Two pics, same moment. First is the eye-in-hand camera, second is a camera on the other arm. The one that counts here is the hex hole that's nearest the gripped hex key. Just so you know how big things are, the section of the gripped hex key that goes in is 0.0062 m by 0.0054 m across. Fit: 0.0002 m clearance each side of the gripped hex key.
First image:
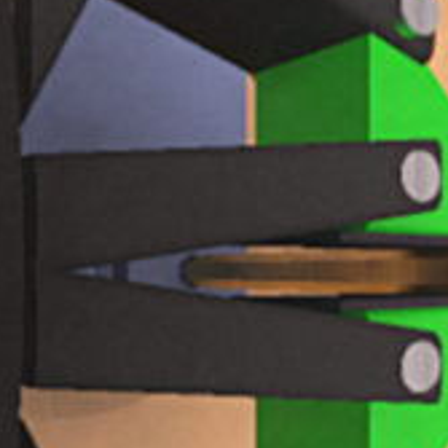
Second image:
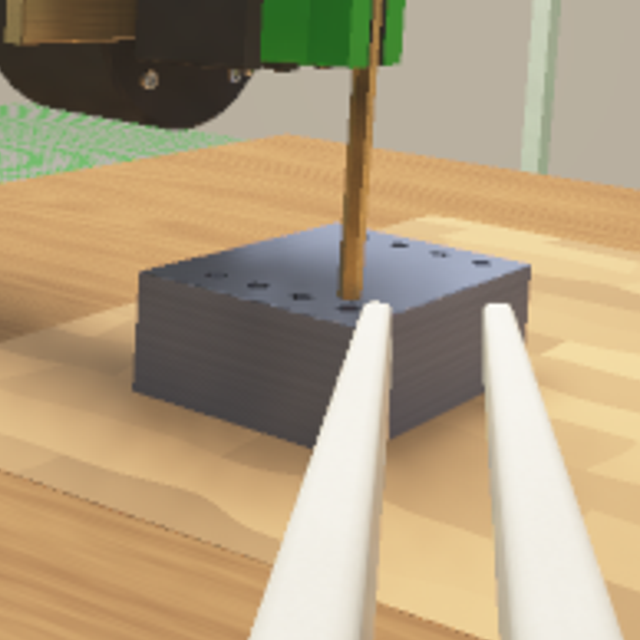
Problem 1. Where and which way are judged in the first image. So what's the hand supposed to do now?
It's lined up and straight, so push it straight in.
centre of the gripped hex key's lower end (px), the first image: (200, 271)
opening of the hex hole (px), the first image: (193, 271)
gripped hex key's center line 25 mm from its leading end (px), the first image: (272, 271)
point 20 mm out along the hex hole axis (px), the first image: (248, 271)
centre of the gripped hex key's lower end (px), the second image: (349, 298)
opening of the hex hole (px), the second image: (348, 308)
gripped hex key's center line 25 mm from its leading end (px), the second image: (355, 200)
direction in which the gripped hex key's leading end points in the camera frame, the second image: [-0.07, 0.99, 0.08]
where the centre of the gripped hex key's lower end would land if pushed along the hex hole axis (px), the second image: (348, 308)
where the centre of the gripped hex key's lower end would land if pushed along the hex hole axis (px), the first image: (194, 271)
